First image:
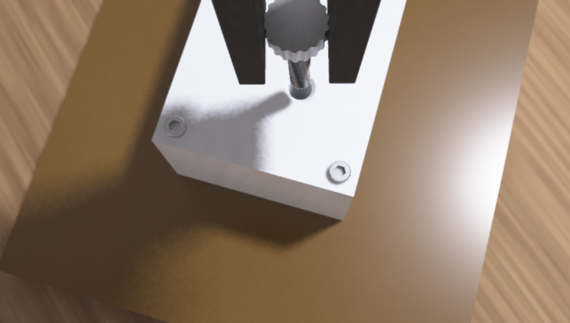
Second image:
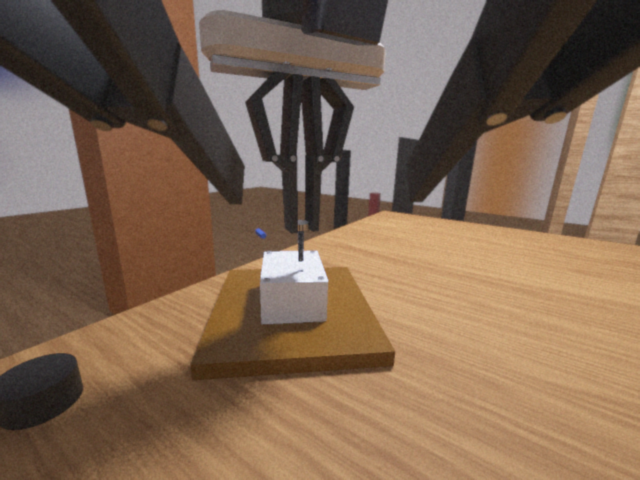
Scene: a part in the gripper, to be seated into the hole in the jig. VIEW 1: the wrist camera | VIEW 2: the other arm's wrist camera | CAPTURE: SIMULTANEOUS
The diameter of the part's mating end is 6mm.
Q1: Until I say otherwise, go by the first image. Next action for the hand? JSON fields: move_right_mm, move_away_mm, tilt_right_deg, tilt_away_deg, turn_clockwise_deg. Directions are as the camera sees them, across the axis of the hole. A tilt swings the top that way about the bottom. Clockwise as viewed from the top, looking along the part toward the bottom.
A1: {"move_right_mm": -0.1, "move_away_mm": 1.5, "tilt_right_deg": 2, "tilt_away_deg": 4, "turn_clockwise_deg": 0}
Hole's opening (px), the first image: (300, 87)
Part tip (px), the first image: (300, 79)
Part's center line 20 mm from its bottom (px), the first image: (298, 52)
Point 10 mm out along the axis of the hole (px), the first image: (300, 74)
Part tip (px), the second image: (300, 260)
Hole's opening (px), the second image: (300, 270)
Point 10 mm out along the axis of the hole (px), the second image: (300, 260)
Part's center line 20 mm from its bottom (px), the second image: (300, 241)
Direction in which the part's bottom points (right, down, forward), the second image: [-0.02, 0.93, 0.35]
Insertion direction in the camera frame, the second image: [-0.03, 0.96, 0.29]
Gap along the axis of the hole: 10.1 mm
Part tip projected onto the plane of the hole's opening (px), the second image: (300, 270)
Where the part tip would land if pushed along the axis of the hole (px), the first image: (300, 92)
